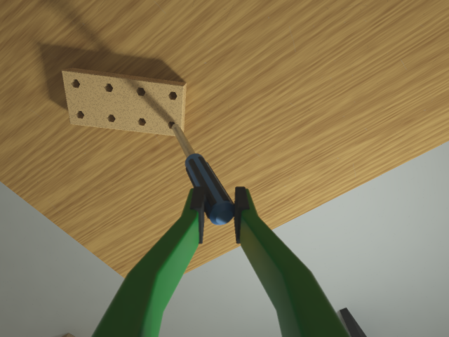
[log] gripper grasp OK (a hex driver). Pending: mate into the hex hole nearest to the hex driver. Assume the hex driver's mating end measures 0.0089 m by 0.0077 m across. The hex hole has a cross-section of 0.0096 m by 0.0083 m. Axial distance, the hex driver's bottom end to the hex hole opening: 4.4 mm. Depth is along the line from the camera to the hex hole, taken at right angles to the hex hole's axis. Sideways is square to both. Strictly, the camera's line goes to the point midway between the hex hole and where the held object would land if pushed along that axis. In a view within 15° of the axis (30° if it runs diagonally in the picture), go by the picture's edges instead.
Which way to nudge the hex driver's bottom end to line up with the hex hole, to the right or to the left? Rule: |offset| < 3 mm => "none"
left
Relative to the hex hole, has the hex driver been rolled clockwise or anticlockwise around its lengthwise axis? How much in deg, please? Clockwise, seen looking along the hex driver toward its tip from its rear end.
Hard to tell from this view: probably between 0° and 32° anticlockwise. I'd look again from closer, or from another side.
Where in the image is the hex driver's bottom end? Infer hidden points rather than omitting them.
[175, 127]
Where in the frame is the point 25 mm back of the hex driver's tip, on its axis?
[180, 135]
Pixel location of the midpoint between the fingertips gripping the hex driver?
[219, 203]
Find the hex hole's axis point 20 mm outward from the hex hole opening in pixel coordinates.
[168, 131]
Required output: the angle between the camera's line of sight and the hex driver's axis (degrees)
22
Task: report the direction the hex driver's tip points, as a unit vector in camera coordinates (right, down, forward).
[-0.35, -0.48, 0.81]
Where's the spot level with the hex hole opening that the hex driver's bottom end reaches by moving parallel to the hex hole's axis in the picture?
[176, 126]
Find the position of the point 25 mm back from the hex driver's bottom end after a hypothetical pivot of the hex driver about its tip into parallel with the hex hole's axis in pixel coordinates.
[171, 134]
